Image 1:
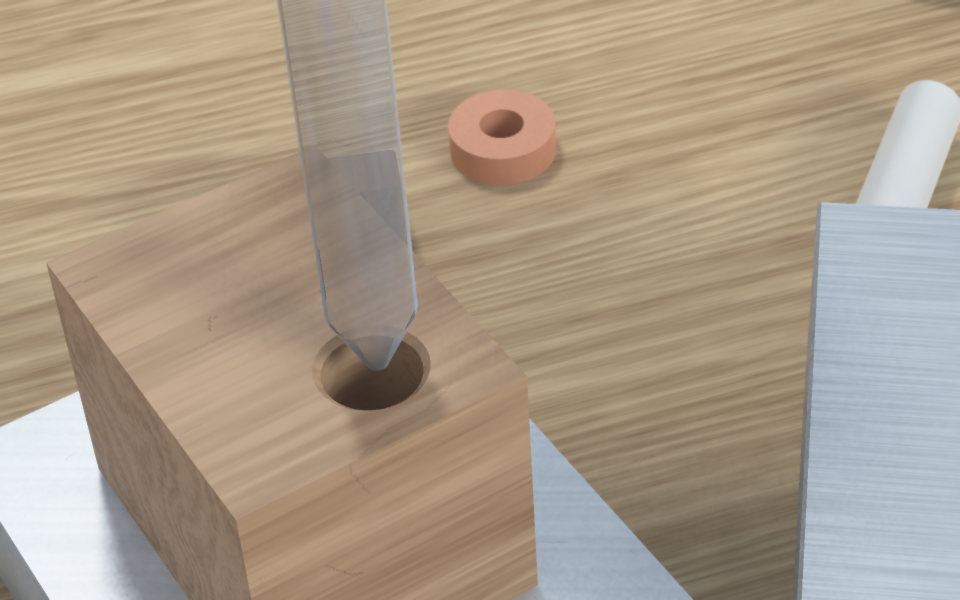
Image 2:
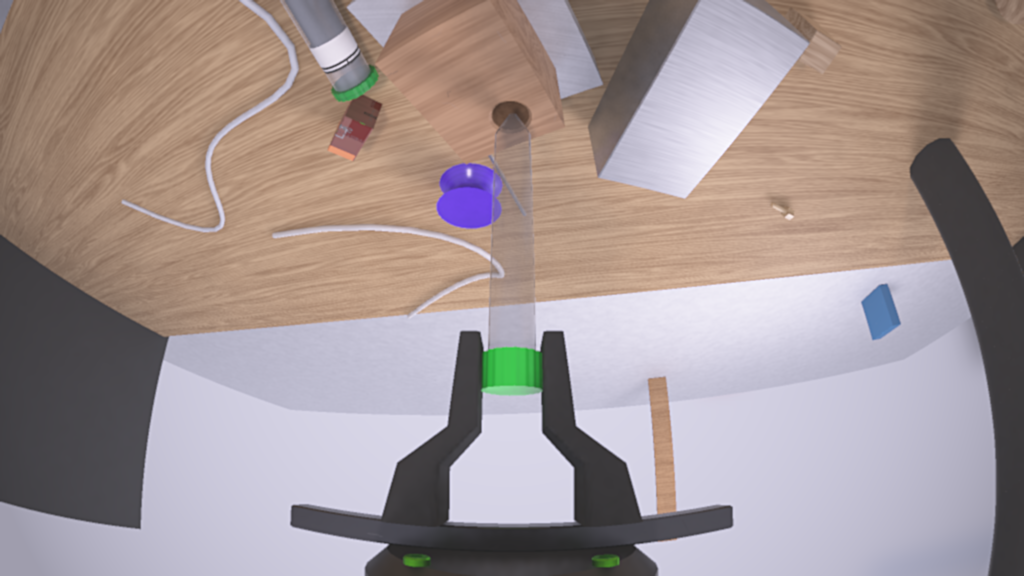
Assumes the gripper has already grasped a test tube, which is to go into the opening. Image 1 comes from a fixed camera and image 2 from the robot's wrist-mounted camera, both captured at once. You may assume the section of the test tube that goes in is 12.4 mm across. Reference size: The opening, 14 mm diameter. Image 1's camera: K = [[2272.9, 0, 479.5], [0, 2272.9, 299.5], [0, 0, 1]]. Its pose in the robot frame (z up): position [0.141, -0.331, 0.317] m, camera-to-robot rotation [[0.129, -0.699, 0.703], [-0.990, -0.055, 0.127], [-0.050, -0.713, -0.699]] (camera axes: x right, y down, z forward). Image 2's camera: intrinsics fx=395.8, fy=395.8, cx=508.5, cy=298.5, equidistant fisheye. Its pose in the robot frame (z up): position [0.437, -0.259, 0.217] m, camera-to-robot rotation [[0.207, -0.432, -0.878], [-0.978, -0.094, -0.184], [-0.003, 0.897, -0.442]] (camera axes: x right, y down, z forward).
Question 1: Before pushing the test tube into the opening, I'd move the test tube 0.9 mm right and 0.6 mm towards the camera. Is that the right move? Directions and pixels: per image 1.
No. That move goes the wrong way. Tilt the test tube's rear end 3.5° away from the camera, pivoting on its tip. Shift the test tube 0.9 mm left and 0.6 mm towards the camera. Then slide it straight in.
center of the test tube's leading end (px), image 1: [377, 361]
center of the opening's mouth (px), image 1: [371, 367]
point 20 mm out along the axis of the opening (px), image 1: [358, 259]
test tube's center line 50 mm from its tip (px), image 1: [342, 88]
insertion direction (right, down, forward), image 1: [0.05, 0.71, 0.70]
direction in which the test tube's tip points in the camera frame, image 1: [0.05, 0.67, 0.74]
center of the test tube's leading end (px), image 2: [512, 116]
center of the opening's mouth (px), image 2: [510, 117]
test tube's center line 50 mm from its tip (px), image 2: [512, 228]
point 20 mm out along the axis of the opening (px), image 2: [510, 153]
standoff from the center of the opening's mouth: 0.2 mm
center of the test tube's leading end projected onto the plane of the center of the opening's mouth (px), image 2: [512, 116]
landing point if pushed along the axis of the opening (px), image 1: [377, 363]
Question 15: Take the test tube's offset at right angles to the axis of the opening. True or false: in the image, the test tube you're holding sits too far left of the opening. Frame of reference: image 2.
False
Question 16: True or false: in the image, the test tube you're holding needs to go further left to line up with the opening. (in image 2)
True
